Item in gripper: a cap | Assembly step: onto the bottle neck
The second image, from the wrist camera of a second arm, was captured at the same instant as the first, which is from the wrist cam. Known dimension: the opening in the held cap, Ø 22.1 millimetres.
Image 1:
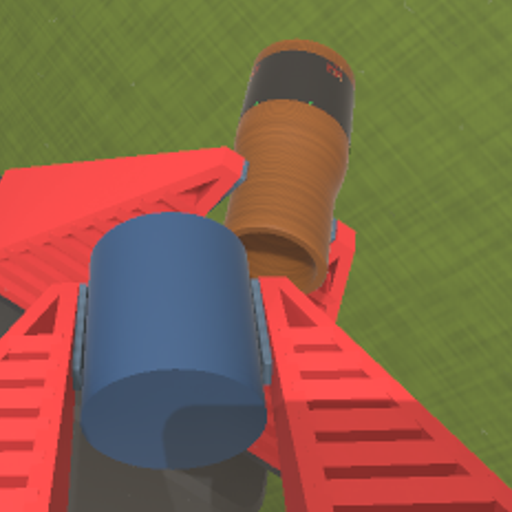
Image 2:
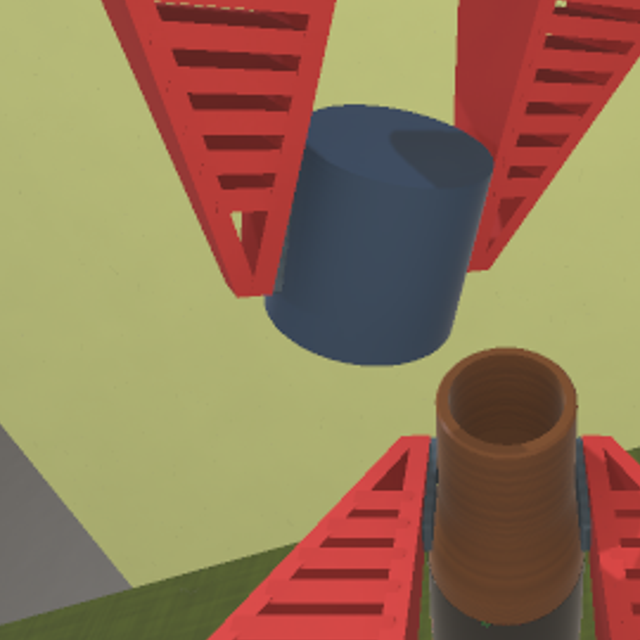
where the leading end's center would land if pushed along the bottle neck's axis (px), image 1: (187, 197)
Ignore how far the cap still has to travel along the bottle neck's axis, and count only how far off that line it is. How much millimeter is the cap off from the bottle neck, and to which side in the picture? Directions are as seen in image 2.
20.2 mm to the left
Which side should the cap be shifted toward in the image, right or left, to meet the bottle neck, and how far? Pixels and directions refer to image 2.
Right, 20.2 mm
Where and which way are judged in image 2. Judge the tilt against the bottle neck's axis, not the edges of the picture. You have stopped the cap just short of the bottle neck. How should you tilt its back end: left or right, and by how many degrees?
Left, 15°
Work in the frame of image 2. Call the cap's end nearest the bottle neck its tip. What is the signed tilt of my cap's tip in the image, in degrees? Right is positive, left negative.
-15°
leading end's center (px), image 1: (168, 263)
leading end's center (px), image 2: (359, 306)
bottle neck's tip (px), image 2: (506, 396)
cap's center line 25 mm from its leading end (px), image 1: (173, 421)
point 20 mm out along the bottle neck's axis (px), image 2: (506, 282)
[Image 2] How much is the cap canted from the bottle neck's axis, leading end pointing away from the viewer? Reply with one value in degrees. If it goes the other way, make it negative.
-8
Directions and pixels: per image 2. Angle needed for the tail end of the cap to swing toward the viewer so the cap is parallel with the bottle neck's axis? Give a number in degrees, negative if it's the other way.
8
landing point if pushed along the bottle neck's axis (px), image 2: (365, 382)
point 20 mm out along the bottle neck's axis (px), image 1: (253, 368)
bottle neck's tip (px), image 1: (271, 263)
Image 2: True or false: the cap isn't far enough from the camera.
False
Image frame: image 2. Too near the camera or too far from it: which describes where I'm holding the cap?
Too far from it.
